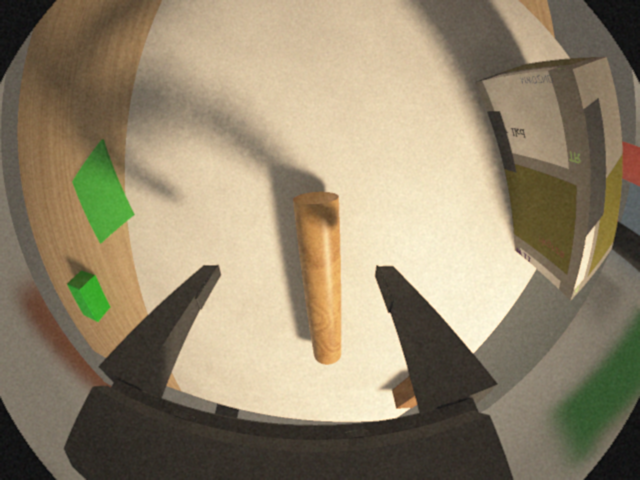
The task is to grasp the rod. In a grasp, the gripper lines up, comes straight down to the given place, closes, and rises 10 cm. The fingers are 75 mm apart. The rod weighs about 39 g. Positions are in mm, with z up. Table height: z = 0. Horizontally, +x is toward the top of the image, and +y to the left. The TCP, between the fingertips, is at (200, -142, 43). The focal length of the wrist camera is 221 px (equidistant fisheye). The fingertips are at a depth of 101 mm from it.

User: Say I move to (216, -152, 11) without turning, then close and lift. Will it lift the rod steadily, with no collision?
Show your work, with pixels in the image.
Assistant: Open fingertips: (251, 214) and (382, 214)
Their height above the table: 11 mm
Way in: clear.
The fingers overlap it by 14 mm from their tips.
Width at the pads: 24 mm
Once gripped, the pads press on it head-on.
Weight: about 39 g
Center of mass: (323, 296), 58 mm horizontally from the middle of where it's gripped
The pads can hold that.
Answer: Yes.

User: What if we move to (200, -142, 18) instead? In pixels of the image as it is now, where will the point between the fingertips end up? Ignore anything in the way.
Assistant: (298, 246)

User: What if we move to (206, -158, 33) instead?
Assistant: (327, 249)
